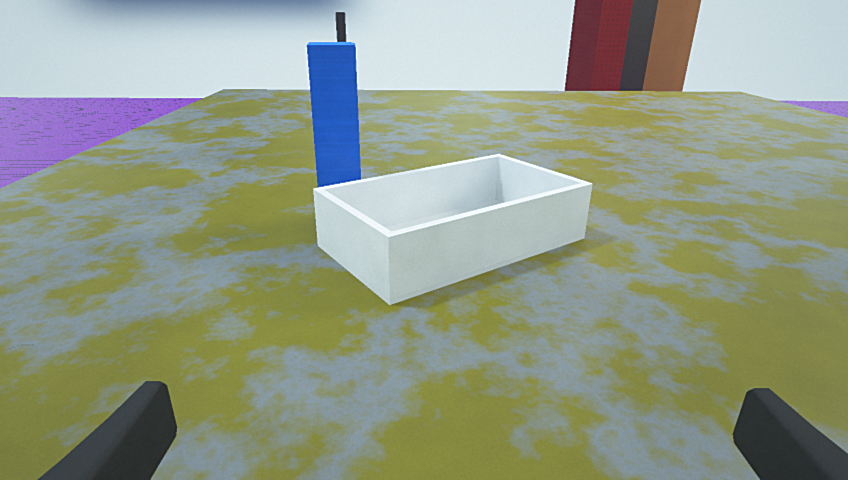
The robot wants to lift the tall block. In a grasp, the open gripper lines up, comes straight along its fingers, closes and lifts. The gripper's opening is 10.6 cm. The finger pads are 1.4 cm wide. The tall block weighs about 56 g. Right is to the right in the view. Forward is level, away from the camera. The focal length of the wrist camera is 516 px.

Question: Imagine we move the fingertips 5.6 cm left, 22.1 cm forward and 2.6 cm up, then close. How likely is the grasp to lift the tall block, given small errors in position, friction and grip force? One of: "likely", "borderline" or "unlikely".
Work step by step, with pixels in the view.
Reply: Open fingertips: [238, 90] and [428, 92]
Their height above the table: 7.7 cm
Way in: clear.
The fingers overlap it by 1.8 cm from their tips.
Width at the pads: 2.6 cm
Once gripped, the pads press on it head-on.
Weight: about 56 g
Center of mass: [337, 139]
The pads can hold that.
Answer: likely
